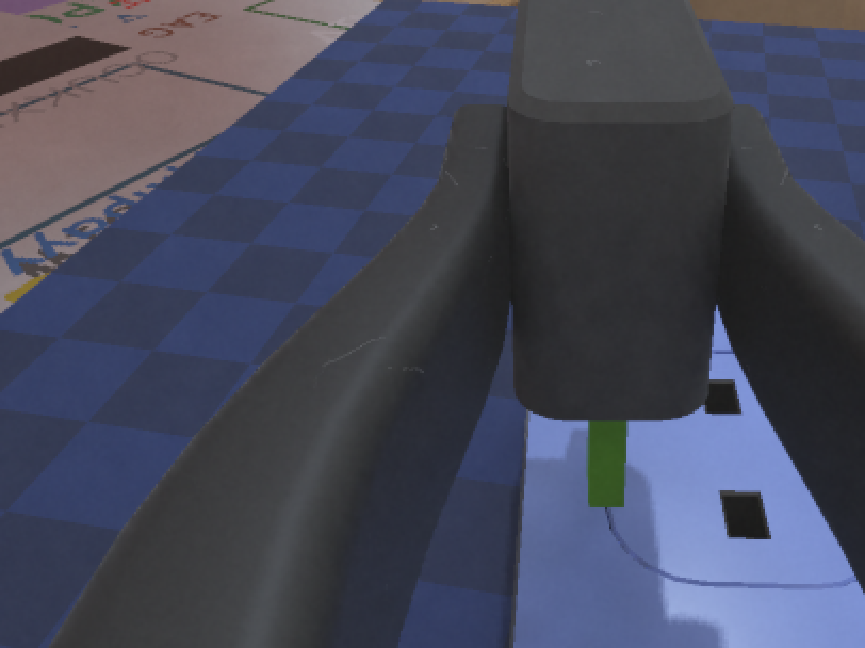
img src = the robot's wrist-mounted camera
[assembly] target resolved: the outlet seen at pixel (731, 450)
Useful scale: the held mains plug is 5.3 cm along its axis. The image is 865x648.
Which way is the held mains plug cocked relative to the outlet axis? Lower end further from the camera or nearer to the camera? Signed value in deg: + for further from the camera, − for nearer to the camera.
1

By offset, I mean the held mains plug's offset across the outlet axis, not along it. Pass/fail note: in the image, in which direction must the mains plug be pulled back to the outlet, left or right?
Right

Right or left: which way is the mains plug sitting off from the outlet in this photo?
left

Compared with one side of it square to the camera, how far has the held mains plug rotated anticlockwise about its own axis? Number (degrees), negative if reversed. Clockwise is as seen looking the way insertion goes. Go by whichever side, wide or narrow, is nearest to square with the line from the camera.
4

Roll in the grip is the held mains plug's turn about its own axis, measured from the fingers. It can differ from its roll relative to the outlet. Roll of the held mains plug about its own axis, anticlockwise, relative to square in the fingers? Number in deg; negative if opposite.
0

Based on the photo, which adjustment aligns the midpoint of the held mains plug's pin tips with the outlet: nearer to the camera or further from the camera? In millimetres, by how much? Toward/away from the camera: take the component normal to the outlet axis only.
further, 7.7 mm

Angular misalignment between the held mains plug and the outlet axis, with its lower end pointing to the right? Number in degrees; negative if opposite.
1
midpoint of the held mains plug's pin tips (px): [600, 423]
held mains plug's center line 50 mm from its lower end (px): [610, 54]
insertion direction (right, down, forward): [-0.02, 0.91, 0.42]
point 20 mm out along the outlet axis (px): [746, 330]
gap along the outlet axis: 8.7 mm
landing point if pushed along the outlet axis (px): [598, 474]
